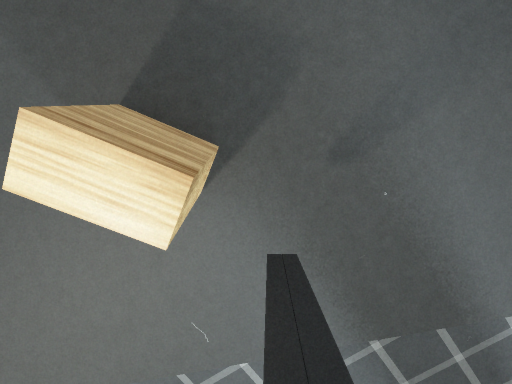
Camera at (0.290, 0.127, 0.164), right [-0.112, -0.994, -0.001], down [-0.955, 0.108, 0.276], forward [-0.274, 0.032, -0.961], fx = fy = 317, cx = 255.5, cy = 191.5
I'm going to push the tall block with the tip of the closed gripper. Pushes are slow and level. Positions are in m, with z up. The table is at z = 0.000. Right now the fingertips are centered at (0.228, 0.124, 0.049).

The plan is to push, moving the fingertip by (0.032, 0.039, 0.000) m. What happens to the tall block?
It slides along with almost no turn.
